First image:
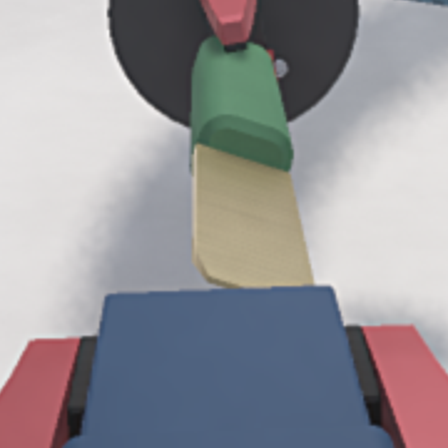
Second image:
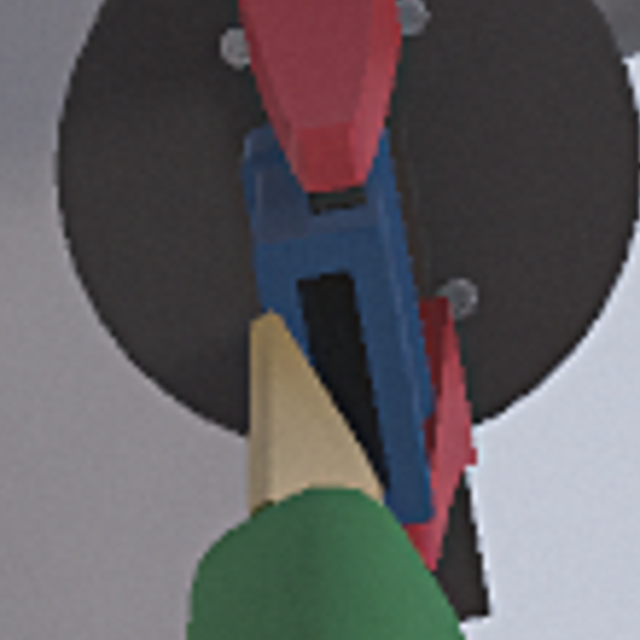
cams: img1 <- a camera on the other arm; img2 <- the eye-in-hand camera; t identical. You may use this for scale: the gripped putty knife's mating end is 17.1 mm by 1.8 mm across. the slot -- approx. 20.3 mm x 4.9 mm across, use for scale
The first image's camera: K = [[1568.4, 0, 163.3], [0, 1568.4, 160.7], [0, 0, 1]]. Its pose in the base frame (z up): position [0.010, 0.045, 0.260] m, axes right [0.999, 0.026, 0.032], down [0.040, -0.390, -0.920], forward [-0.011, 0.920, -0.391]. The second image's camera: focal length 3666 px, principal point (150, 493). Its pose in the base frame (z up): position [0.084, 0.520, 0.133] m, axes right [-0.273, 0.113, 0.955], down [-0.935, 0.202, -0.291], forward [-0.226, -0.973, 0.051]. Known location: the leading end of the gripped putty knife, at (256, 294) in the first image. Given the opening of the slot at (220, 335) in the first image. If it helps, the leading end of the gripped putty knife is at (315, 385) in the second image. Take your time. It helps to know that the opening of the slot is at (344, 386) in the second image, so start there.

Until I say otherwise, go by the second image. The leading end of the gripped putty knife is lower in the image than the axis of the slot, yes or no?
no
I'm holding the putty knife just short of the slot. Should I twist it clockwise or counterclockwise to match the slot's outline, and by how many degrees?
Clockwise, 20.7 degrees.
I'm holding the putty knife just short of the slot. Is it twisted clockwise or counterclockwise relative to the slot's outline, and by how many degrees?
Counterclockwise, 20.7 degrees.
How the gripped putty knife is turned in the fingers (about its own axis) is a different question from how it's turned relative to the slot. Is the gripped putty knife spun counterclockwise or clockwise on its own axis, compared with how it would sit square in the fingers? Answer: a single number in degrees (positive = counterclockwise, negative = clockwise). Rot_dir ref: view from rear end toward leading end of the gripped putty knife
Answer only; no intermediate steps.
28.2
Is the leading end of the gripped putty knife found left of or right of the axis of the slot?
left
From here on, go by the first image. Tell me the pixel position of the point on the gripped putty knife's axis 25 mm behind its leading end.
(250, 238)
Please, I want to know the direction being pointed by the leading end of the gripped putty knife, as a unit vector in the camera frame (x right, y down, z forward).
[-0.02, 0.25, -0.97]
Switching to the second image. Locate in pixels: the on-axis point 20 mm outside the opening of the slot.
(347, 439)
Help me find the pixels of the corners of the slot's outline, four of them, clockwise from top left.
(295, 279), (351, 269), (392, 491), (337, 501)
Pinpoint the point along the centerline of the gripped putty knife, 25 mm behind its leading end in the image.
(319, 456)
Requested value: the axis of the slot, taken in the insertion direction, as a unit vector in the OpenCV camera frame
[0.04, -0.25, 0.97]
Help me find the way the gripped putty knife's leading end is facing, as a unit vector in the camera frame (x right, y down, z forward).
[0.03, -0.24, 0.97]
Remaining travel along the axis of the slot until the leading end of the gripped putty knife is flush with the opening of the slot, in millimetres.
19.5 mm
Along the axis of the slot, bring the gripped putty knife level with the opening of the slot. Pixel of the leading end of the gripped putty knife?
(314, 336)
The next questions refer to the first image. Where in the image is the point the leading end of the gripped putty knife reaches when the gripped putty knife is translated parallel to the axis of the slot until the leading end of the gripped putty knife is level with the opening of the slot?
(262, 347)
